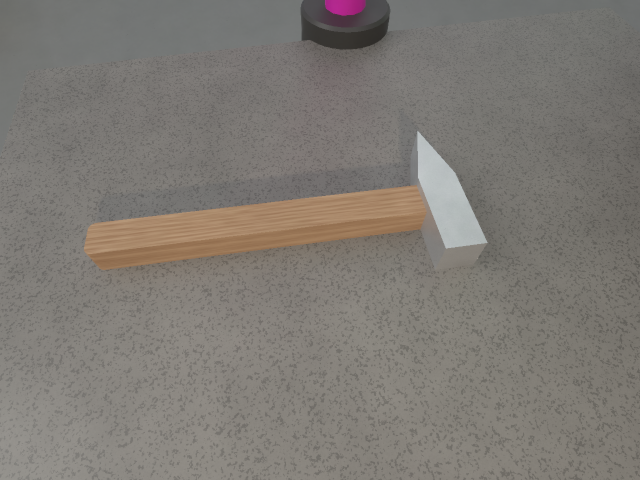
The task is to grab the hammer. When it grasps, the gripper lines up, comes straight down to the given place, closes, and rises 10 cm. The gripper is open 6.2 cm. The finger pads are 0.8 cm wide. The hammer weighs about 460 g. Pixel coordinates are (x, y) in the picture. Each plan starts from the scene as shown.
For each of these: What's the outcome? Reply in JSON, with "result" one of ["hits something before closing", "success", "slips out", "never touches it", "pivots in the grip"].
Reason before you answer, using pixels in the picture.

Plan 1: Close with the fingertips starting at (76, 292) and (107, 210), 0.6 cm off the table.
Way in: clear.
The fingers overlap it by 1.4 cm from their tips.
They meet a corner or a slope.
That's too steep for friction to hold.
Answer: {"result": "slips out"}

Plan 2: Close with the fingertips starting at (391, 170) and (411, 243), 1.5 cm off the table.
Way in: clear.
The fingers overlap it by 0.4 cm from their tips.
Width at the pads: 2.2 cm
Once gripped, the pads press on it head-on.
Weight: about 460 g
Center of mass: (418, 208), 1.2 cm horizontally from the middle of where it's gripped
The pads can hold that.
Answer: {"result": "success"}

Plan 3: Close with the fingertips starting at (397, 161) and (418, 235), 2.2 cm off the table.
Way in: clear.
Between the pads: nothing. They close 0.3 cm short of it.
Answer: {"result": "never touches it"}

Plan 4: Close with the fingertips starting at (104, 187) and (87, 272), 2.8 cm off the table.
Way in: clear.
Between the pads: nothing. They close 0.9 cm short of it.
Answer: {"result": "never touches it"}

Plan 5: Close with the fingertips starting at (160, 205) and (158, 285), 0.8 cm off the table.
Way in: clear.
The fingers overlap it by 1.1 cm from their tips.
Width at the pads: 2.2 cm
Once gripped, the pads press on it head-on.
Weight: about 460 g
Center of mass: (418, 208), 17.0 cm horizontally from the middle of where it's gripped
That's more twist than the pads can resist.
Answer: {"result": "pivots in the grip"}

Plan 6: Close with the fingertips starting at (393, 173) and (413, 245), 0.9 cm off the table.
Way in: clear.
The fingers overlap it by 1.1 cm from their tips.
Width at the pads: 2.2 cm
Once gripped, the pads press on it head-on.
Weight: about 460 g
Center of mass: (418, 208), 0.9 cm horizontally from the middle of where it's gripped
The pads can hold that.
Answer: {"result": "success"}
